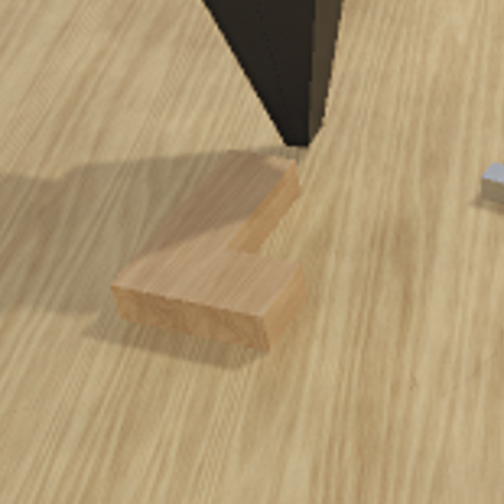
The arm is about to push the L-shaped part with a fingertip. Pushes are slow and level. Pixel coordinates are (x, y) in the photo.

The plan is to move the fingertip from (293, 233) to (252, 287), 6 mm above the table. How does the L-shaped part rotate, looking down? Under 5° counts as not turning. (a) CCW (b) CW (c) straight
b
